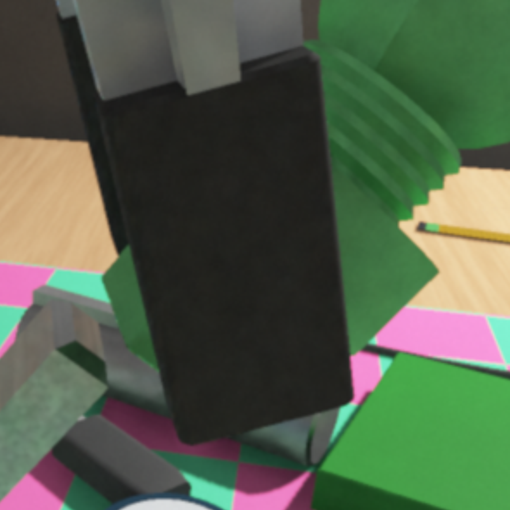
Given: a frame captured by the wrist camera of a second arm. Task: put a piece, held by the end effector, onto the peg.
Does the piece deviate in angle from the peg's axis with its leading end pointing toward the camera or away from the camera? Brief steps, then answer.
If it were straight, the piece would be seen about 76° from end-on
It's seen about 78° from end-on
Its tail end leans 78 - 76 = 2° away from the camera, so its leading end points toward the camera
So: toward
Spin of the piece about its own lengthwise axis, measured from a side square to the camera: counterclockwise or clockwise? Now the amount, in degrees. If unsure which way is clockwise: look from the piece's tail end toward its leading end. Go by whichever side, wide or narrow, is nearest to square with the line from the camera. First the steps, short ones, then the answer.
Across its leading end, its midline runs from x=110, y=309 to x=199, y=375
Square to the camera, that would run from x=111, y=301 to x=201, y=384
So it's rolled about 26° counterclockwise
So: counterclockwise, 26°
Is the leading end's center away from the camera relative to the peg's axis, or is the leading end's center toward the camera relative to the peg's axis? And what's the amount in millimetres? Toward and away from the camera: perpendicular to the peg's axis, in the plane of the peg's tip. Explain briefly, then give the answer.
Leading end at x=156, y=343, peg at x=87, y=330
Gap along the axis ≈ 7.3 mm
Pushed straight on, it lands at x=118, y=383
Its miss has a component of 18.0 px toward the camera
Scale that way ≈ 2.26 px/mm
Offset = 18.0 / 2.26 = 8.0 mm
So: toward, 8.0 mm
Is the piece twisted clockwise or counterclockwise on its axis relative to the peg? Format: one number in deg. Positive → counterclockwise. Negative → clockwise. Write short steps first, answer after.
Across its leading end, its midline runs from x=110, y=309 to x=199, y=375
Matched to the peg, that would run from x=110, y=308 to x=199, y=376
So it's rolled about 2° counterclockwise
So: 2
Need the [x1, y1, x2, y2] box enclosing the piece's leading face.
[98, 275, 221, 419]
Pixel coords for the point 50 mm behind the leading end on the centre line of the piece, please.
x=462, y=9
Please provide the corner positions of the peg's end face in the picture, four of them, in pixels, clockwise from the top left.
x=70, y=302, x=98, y=322, x=105, y=361, x=75, y=339
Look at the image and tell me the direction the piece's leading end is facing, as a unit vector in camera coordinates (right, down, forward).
[-0.64, 0.71, 0.29]
